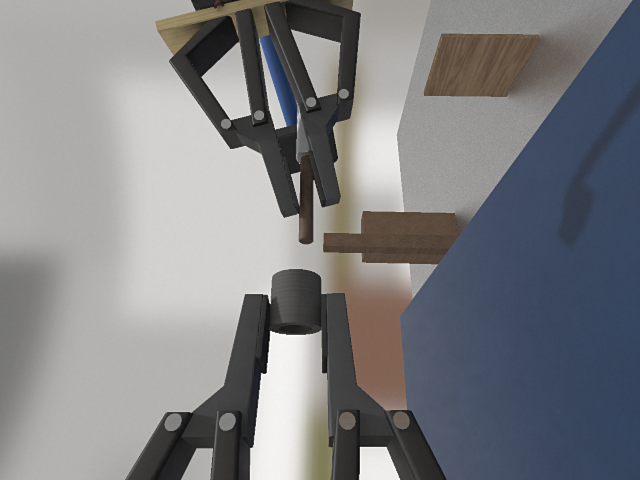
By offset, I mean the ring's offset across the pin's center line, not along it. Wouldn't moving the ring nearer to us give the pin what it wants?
No
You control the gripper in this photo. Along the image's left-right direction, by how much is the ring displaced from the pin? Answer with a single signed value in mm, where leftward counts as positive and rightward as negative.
+3.6 mm
